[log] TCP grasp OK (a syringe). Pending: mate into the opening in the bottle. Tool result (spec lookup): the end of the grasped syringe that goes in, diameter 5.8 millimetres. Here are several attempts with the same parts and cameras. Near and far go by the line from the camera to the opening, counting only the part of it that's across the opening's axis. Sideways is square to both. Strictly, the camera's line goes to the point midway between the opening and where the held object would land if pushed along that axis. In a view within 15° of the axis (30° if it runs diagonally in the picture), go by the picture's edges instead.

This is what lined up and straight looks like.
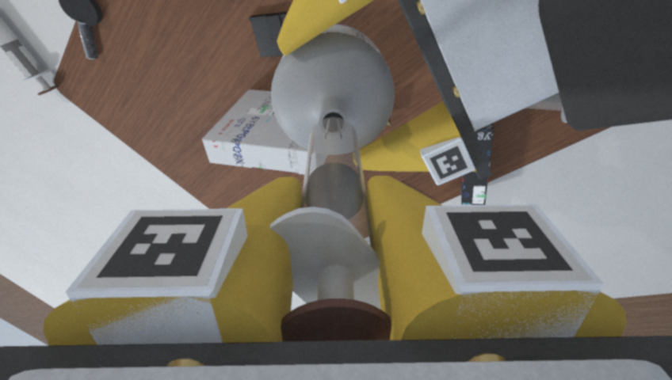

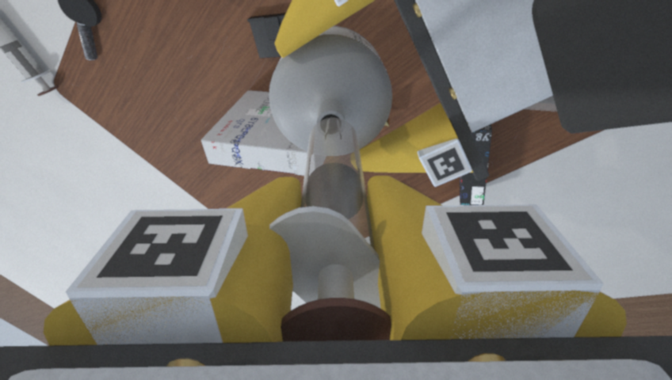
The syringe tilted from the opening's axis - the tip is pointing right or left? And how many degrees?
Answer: 0°
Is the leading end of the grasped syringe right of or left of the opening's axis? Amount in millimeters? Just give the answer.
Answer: Right, 1 mm
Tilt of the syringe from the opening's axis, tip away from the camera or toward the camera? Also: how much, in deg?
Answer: 0°

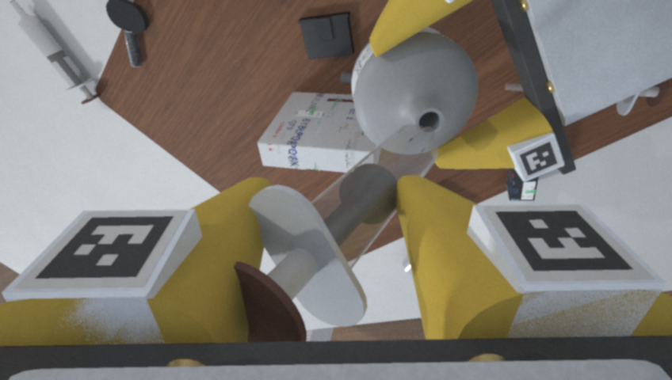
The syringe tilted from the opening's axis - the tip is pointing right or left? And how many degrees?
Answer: Right, 25°
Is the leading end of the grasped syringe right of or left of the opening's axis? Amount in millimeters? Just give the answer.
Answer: Left, 2 mm
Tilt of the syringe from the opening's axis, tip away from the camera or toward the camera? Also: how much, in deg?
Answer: Away, 20°

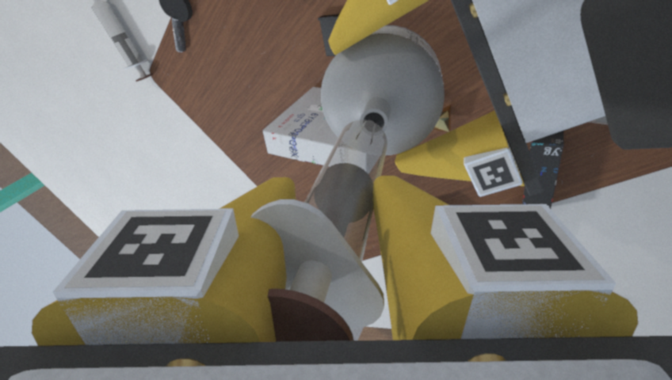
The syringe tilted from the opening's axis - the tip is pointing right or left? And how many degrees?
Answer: Right, 1°
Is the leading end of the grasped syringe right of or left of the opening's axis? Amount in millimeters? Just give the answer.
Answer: Left, 1 mm
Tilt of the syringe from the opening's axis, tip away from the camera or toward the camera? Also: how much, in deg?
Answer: Away, 1°

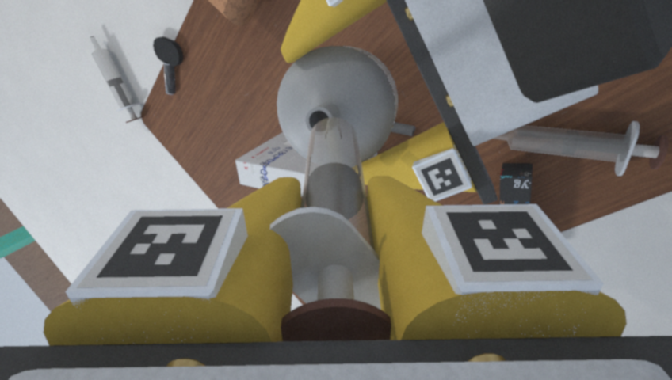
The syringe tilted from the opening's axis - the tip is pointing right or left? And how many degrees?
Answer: Left, 13°
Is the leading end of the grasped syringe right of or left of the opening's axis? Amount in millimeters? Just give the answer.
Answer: Right, 6 mm
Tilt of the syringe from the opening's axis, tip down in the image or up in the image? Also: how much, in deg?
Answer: Up, 11°

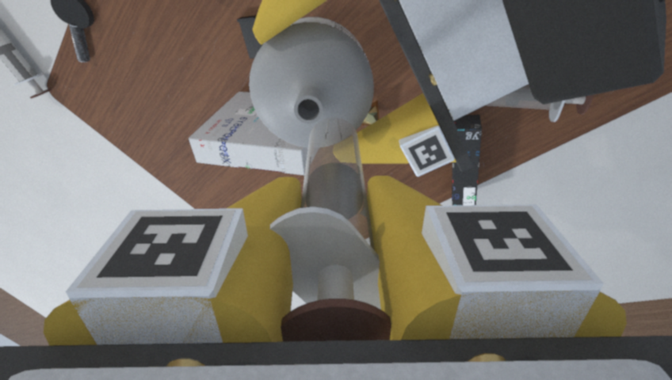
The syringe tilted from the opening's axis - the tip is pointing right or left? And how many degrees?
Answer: 0°
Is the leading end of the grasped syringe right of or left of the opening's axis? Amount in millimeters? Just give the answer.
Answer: Right, 10 mm
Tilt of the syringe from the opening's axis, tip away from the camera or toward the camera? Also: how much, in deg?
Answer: Toward, 2°

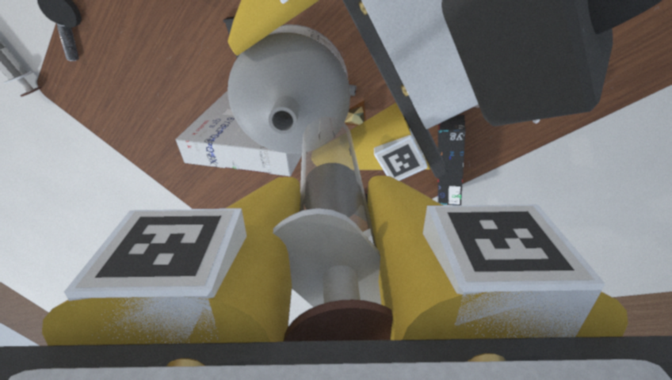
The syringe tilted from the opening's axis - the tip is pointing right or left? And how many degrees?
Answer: Left, 3°
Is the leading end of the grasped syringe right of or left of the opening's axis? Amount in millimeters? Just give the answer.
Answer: Right, 16 mm
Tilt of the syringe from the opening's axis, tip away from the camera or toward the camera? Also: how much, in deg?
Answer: 0°

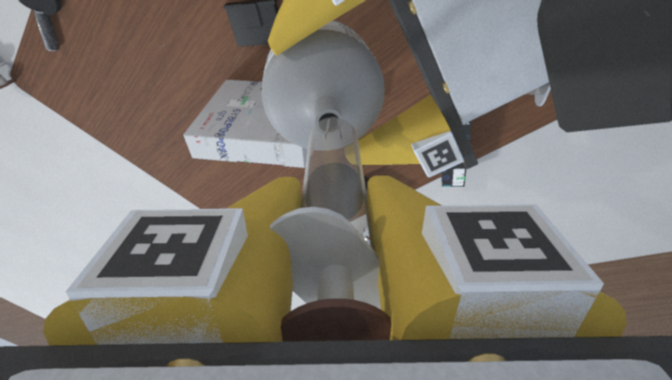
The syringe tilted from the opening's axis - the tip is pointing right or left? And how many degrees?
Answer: Right, 4°
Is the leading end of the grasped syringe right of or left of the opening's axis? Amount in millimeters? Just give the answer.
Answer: Right, 2 mm
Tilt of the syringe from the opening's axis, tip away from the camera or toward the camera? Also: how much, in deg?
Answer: Away, 4°
